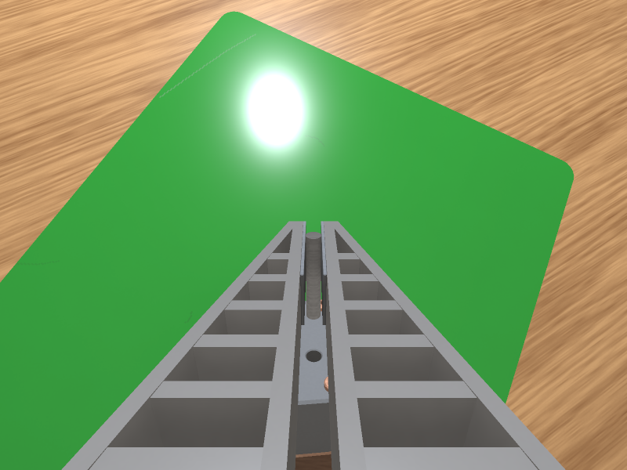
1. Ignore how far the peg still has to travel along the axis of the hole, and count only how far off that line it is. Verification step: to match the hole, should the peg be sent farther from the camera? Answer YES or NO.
NO

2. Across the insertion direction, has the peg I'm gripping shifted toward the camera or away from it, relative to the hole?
It has shifted away from the camera.

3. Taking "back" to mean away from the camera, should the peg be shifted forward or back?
forward
